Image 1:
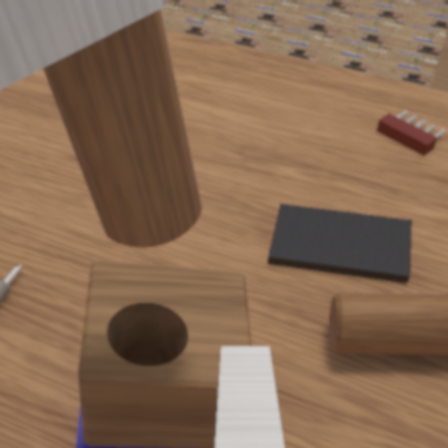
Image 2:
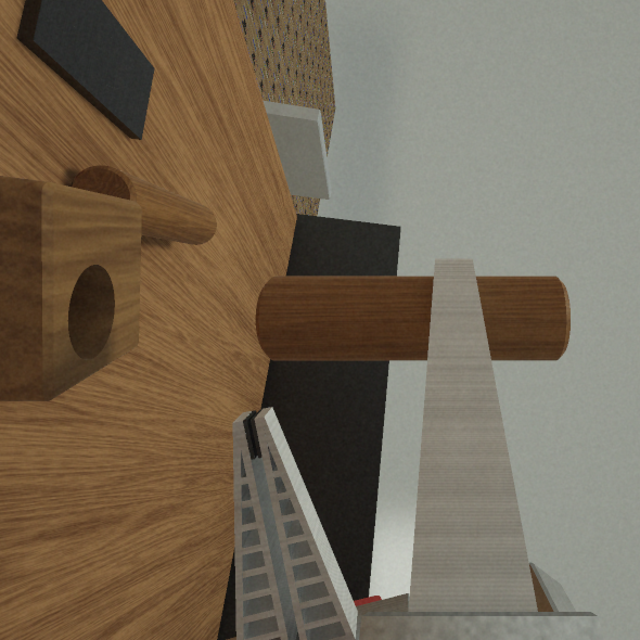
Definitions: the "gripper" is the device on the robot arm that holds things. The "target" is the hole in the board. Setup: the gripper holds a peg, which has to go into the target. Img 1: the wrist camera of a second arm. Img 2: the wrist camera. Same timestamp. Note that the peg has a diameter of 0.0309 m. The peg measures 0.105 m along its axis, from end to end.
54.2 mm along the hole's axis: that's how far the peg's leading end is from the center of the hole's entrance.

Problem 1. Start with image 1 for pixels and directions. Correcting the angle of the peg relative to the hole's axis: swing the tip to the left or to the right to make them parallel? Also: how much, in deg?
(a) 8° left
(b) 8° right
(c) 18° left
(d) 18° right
c
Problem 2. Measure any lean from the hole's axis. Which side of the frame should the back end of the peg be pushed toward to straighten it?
Right
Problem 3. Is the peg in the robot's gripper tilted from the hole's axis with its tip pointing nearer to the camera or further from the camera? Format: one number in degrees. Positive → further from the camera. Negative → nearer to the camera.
-6
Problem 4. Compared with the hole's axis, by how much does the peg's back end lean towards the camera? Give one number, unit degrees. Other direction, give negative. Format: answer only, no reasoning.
-6
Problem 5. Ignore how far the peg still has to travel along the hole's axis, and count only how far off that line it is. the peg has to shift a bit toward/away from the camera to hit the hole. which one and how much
toward, 1.4 mm
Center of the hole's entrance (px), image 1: x=148, y=333
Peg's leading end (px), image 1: x=153, y=220
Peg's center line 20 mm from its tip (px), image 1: x=136, y=160
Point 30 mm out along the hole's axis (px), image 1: x=152, y=278
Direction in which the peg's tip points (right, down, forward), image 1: [0.14, 0.65, 0.75]
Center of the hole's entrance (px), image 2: x=93, y=312
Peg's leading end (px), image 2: x=272, y=318
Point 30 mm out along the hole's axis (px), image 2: x=197, y=317
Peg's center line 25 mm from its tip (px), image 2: x=340, y=318
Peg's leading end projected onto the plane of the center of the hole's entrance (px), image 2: x=92, y=308
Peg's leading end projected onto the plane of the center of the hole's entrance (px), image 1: x=145, y=330
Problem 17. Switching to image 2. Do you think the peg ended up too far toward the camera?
Yes
